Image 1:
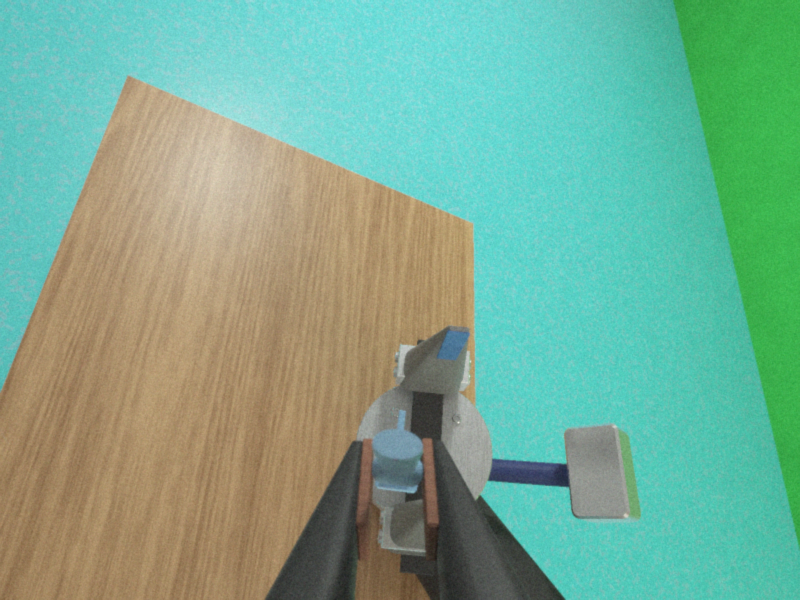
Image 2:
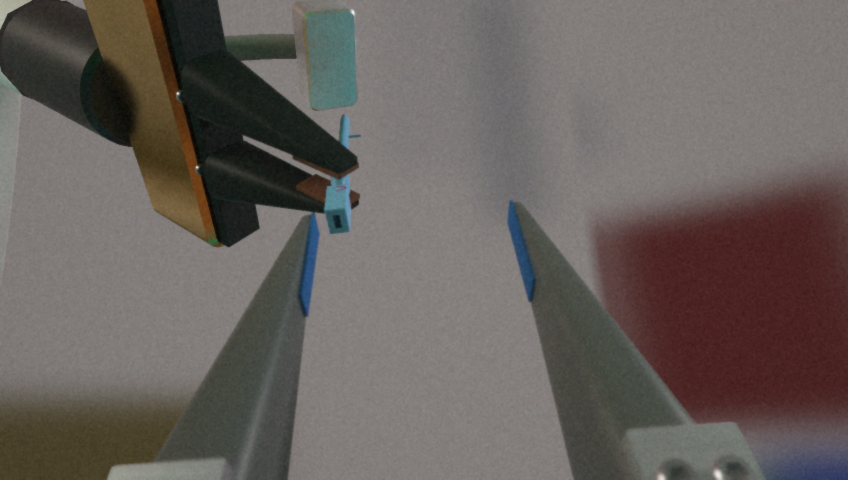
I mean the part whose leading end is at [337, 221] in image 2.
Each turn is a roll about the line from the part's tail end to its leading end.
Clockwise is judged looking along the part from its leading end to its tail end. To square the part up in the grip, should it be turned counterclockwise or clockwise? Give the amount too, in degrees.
clockwise, 6.7°
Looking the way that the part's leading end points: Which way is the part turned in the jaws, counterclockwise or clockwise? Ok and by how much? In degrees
clockwise, 6.7°
